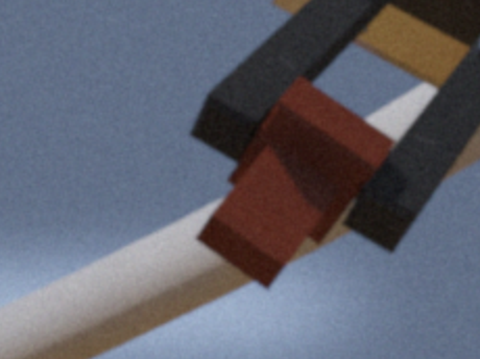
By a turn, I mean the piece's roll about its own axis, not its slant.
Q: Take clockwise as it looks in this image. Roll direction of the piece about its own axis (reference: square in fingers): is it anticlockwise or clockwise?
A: Clockwise
